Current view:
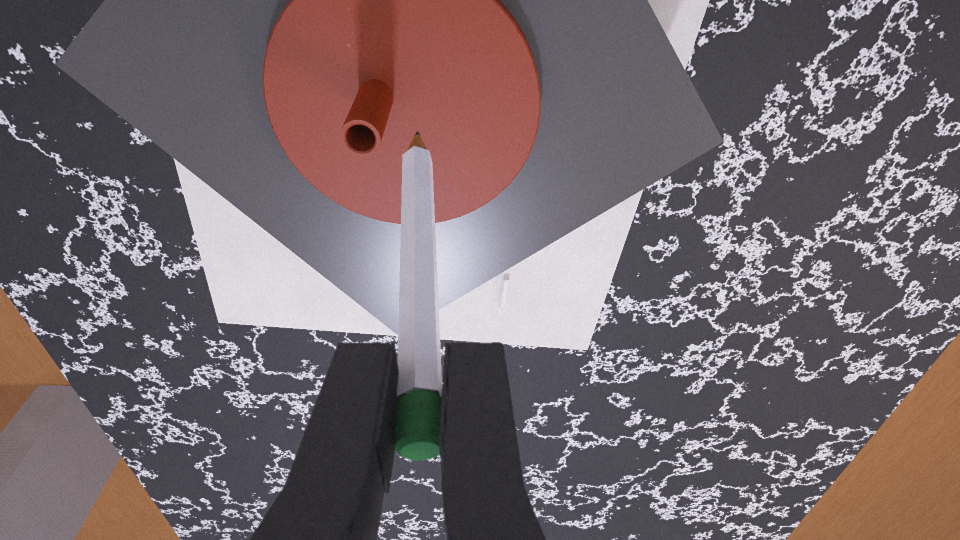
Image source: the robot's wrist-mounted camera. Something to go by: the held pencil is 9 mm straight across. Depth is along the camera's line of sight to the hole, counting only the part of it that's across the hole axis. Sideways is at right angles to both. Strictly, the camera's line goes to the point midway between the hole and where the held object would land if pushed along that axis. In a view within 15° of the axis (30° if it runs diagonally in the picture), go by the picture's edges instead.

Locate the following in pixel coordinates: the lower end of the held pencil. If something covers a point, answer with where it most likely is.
(417,132)
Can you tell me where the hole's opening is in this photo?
(360,138)
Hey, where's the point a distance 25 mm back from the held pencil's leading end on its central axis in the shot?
(417,181)
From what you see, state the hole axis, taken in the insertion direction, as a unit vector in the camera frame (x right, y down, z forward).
[0.00, -0.64, 0.77]
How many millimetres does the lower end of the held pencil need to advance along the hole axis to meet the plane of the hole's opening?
15 mm
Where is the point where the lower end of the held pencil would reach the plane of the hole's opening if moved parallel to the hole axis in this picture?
(421,112)
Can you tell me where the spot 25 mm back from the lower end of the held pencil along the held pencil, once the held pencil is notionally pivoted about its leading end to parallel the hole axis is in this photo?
(409,173)
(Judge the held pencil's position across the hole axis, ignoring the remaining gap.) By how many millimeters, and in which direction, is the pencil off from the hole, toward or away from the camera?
16 mm toward the camera
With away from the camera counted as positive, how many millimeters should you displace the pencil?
16 mm
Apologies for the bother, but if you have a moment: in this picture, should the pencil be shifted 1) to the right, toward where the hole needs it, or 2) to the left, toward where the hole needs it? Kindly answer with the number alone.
2
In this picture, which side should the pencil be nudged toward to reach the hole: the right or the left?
It should be nudged toward the left.
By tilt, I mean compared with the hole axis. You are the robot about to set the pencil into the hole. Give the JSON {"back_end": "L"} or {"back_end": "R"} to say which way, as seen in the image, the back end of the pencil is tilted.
{"back_end": "R"}
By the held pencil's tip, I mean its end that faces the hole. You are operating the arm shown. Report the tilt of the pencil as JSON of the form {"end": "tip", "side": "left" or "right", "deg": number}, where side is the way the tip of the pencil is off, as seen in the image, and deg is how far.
{"end": "tip", "side": "left", "deg": 7}
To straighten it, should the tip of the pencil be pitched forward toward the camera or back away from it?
The tip should be pitched back away from the camera.
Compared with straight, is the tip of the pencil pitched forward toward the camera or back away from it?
The tip is pitched forward toward the camera.
